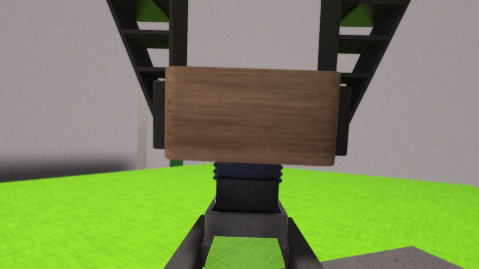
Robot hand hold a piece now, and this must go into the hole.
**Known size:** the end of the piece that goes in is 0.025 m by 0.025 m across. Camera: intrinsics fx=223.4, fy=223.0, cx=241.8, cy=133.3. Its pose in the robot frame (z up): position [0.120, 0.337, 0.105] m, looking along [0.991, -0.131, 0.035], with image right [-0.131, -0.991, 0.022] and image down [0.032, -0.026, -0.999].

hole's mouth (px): (246,202)
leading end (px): (246,199)
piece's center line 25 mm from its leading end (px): (248,145)
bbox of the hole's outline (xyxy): [210, 194, 282, 213]
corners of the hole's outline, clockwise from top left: (219,194), (273,196), (282,213), (210,211)
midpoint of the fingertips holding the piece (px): (248,148)
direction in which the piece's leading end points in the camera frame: [-0.04, 1.00, 0.09]
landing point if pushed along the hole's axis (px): (246,203)
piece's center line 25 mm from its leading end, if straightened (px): (247,144)
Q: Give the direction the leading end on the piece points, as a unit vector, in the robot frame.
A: [0.12, 0.00, -0.99]
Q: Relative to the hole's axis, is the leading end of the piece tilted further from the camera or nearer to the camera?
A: further
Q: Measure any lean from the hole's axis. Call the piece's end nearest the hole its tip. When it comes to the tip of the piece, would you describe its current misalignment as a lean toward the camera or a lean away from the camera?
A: Away
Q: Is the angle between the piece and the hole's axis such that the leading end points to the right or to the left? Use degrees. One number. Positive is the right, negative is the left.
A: -1
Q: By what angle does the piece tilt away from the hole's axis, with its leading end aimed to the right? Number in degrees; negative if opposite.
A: -1
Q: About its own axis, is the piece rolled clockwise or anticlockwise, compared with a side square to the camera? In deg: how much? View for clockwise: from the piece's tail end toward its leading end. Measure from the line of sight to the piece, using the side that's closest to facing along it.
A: 0 degrees
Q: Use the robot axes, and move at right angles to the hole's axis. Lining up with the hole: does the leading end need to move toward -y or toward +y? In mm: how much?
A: 0.1 mm -y
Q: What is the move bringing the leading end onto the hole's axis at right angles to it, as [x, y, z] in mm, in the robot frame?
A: [1.6, -0.1, 0.0]
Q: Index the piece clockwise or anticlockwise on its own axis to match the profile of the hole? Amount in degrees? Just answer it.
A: 0 degrees
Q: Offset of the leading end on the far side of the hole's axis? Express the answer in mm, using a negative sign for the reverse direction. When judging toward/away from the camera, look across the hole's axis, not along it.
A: -1.6
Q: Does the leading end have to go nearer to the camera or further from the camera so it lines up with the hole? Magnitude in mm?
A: 1.6 mm further
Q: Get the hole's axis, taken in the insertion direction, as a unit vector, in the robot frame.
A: [0.00, 0.00, -1.00]
